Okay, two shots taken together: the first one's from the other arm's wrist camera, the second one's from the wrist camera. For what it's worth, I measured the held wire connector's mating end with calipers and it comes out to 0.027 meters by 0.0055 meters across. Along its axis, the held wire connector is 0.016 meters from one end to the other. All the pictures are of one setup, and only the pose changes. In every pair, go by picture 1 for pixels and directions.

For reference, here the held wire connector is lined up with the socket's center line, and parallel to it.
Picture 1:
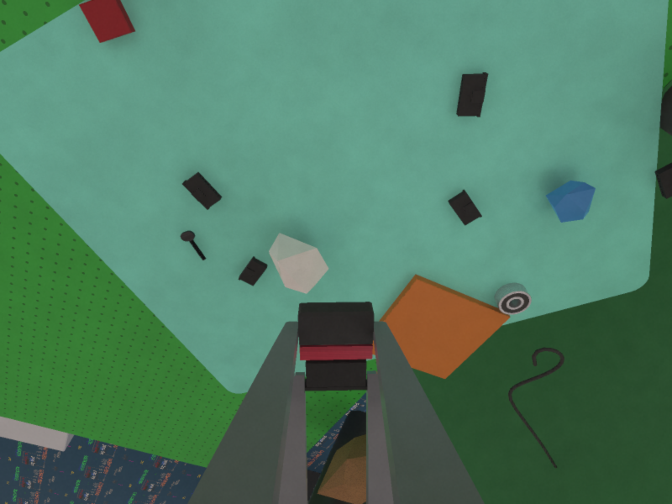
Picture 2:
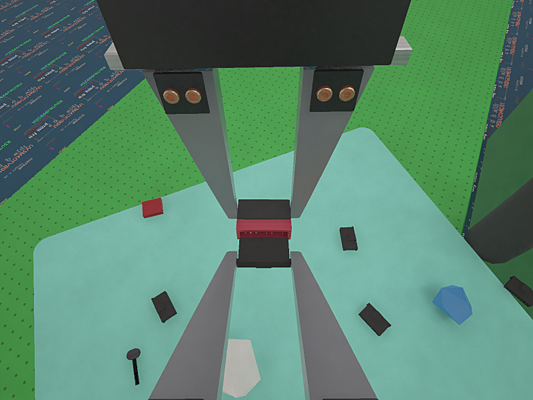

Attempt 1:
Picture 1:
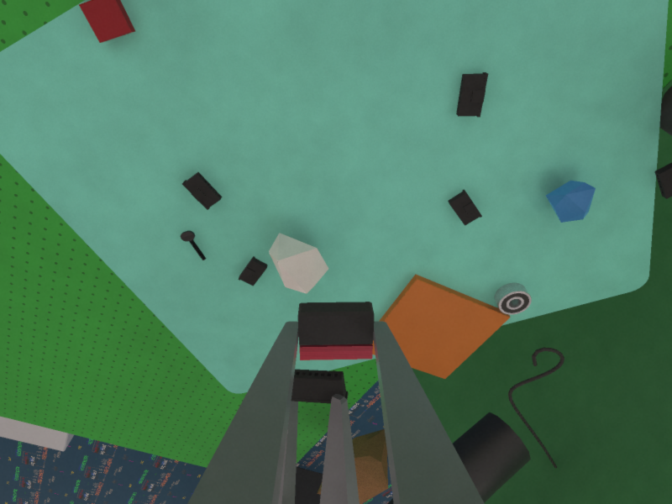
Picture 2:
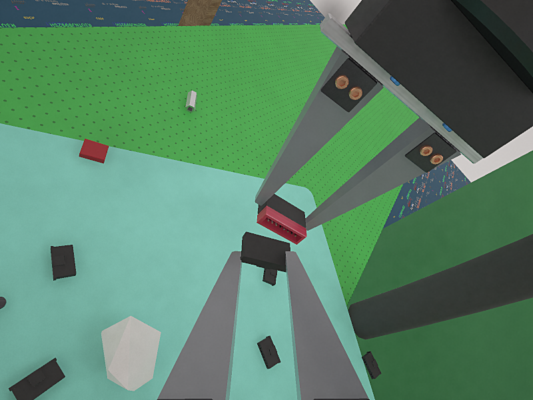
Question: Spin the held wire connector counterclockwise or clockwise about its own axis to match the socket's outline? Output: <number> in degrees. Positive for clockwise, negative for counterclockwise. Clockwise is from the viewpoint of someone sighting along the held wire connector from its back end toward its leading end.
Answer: 11

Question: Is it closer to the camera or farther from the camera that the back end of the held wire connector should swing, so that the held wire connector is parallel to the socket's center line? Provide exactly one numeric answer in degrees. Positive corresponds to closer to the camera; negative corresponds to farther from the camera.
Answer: 5

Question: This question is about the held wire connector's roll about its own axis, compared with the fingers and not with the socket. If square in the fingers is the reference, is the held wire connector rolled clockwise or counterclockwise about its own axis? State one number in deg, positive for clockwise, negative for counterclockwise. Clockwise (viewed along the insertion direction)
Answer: 24
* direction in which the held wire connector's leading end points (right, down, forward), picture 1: [-0.12, -0.86, -0.49]

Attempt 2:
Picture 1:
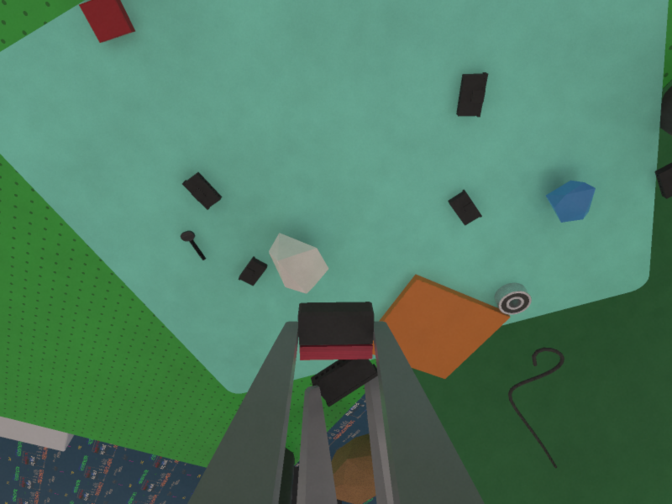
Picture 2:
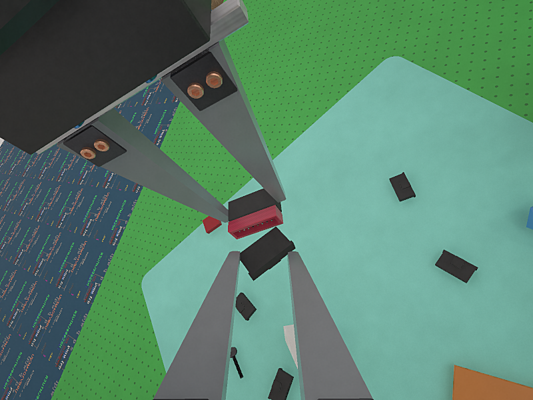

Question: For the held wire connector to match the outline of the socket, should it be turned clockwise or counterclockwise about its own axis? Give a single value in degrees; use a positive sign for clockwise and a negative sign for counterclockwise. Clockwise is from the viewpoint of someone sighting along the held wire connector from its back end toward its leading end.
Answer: -12

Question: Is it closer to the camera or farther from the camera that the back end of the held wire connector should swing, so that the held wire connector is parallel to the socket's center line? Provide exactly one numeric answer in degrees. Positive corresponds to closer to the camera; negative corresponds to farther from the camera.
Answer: 4

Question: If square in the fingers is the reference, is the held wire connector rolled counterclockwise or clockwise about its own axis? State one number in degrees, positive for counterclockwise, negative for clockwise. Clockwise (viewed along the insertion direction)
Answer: 20
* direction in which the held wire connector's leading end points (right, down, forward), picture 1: [-0.50, -0.76, -0.42]

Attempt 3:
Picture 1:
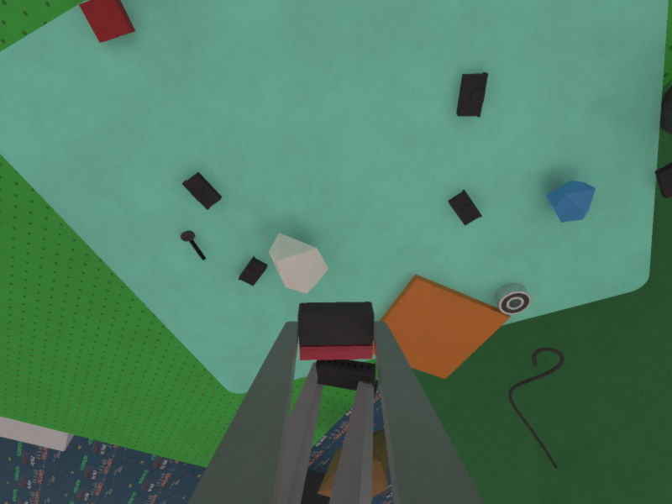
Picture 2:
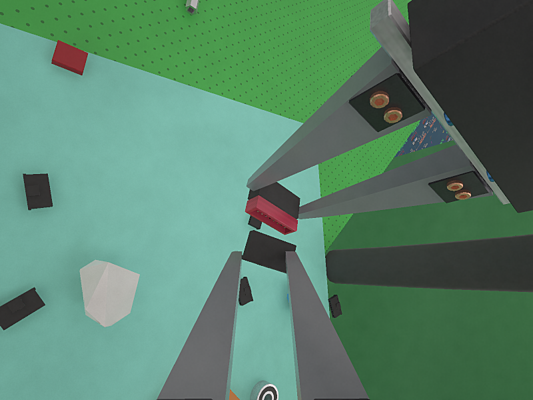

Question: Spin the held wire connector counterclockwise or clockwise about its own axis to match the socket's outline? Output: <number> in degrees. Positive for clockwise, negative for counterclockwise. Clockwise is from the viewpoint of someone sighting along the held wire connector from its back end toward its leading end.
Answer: 15

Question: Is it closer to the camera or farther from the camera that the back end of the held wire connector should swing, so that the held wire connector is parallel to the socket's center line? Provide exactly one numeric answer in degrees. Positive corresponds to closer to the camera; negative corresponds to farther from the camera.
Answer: 15

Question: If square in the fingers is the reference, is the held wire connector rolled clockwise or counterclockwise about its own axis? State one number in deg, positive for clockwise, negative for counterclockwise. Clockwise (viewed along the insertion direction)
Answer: 25
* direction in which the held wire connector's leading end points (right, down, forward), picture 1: [-0.08, -0.77, -0.63]

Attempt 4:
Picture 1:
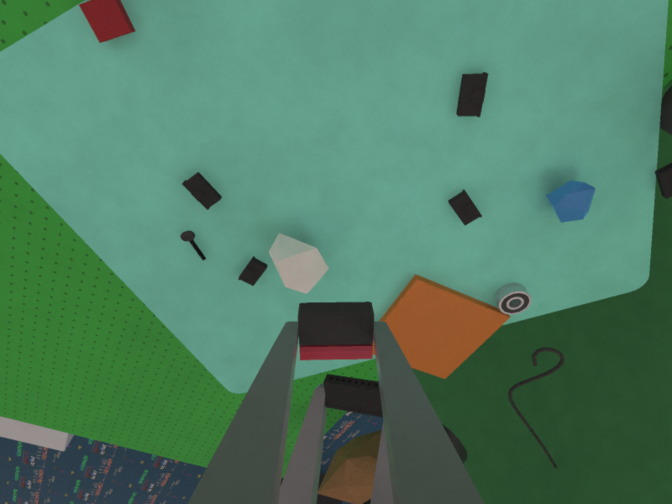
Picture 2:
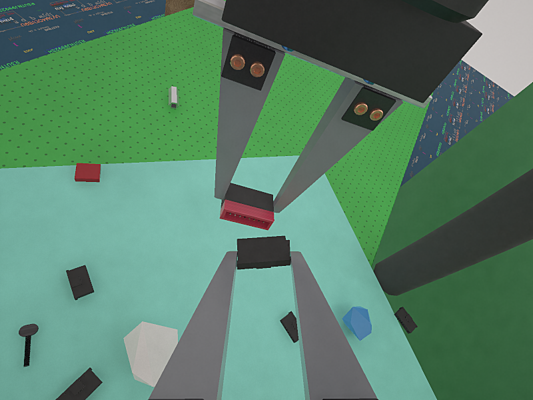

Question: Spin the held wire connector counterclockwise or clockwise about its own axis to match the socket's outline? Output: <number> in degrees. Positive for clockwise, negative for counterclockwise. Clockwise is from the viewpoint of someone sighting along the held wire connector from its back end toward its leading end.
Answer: 19

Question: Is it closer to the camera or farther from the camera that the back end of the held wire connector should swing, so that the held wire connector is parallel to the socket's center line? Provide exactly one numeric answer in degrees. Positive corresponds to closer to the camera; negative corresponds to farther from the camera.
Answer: 0

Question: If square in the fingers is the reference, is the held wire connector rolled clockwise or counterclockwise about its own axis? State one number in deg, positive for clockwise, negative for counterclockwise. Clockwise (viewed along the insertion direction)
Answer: 3
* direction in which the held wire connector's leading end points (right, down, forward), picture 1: [-0.11, -0.90, -0.41]

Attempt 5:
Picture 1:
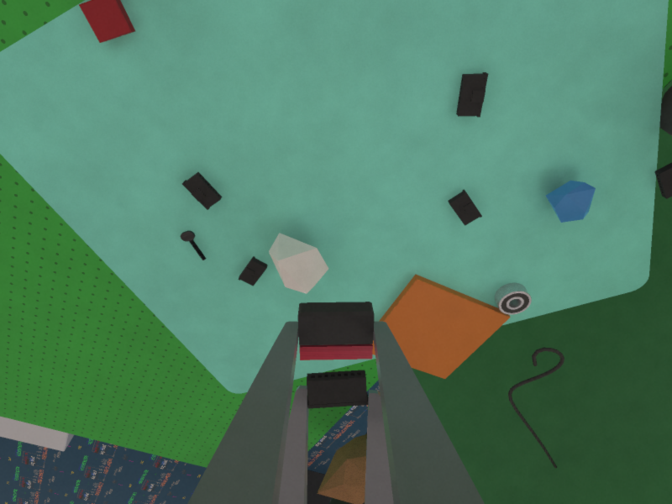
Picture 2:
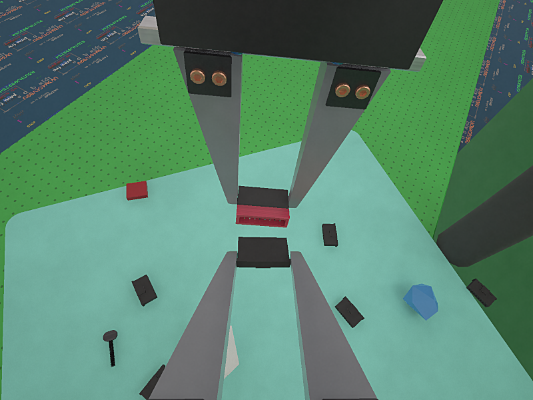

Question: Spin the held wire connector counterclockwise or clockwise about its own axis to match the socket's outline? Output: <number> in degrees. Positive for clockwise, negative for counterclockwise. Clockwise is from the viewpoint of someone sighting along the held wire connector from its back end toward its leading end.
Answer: 0

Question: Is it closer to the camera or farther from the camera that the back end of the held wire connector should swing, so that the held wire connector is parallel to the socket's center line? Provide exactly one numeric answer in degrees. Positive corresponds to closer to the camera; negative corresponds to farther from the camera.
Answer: -2

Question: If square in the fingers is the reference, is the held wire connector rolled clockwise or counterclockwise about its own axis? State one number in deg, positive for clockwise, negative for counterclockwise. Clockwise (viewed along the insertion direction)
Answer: 6
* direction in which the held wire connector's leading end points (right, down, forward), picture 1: [-0.06, -0.92, -0.38]
